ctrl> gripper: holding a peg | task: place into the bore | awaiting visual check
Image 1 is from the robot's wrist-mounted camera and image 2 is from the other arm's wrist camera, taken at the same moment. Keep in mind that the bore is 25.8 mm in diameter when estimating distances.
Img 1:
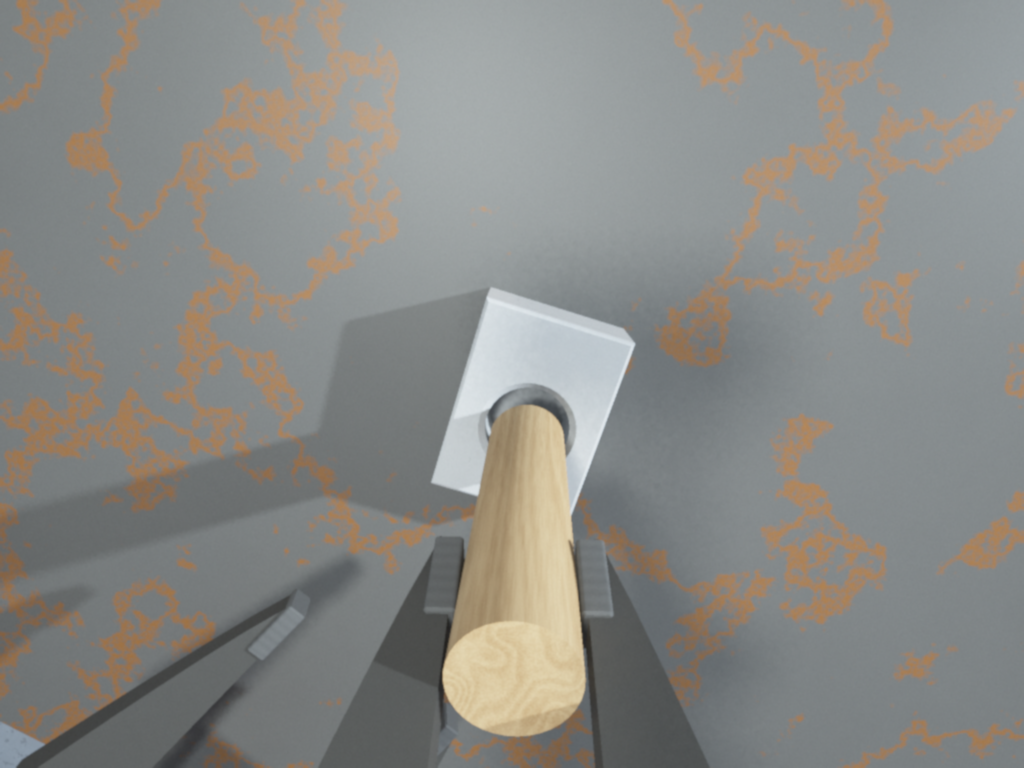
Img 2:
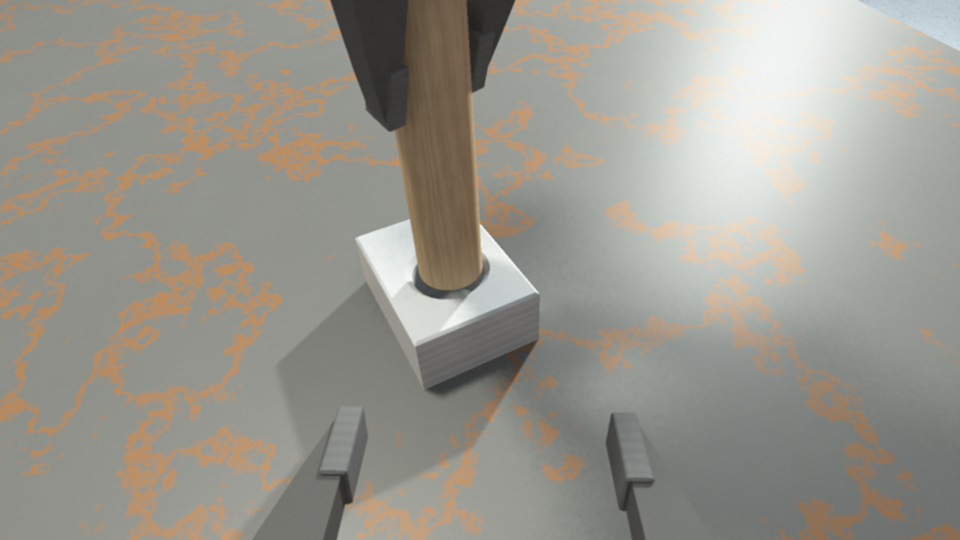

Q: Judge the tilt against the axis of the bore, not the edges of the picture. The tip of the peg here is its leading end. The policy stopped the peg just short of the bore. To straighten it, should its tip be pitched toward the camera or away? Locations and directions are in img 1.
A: Its tip should be pitched away from the camera.

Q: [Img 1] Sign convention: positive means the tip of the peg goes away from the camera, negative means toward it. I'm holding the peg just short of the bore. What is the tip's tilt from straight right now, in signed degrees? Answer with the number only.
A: -2

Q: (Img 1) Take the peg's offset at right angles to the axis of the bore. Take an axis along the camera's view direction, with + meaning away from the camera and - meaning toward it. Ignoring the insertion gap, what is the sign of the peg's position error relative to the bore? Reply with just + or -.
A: +

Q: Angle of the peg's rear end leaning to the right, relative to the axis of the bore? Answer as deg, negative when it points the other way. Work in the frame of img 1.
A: -1

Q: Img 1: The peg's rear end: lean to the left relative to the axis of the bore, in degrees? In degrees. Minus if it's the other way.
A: 1
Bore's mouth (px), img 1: (527, 430)
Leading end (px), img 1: (526, 439)
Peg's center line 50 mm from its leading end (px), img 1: (521, 527)
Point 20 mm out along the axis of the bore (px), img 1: (527, 455)
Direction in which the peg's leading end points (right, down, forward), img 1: [0.04, -0.31, 0.95]
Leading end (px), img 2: (450, 266)
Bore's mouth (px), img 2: (447, 269)
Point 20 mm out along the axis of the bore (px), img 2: (442, 224)
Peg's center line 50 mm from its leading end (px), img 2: (436, 142)
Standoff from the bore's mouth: 3 mm
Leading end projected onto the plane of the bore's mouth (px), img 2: (451, 272)
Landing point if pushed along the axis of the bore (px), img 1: (526, 436)
